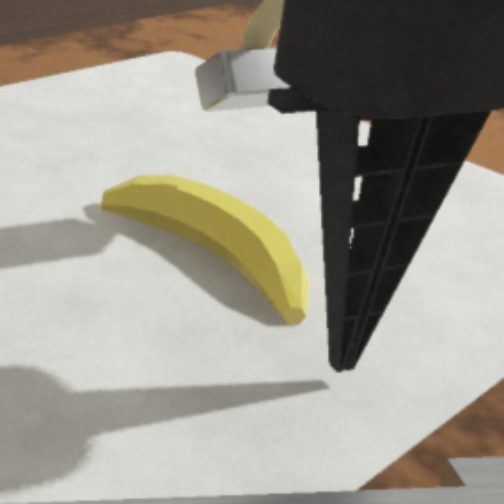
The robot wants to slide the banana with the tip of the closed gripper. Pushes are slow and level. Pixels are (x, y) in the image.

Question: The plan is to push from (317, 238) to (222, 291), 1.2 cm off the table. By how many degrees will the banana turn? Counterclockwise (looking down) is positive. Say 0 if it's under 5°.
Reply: -38
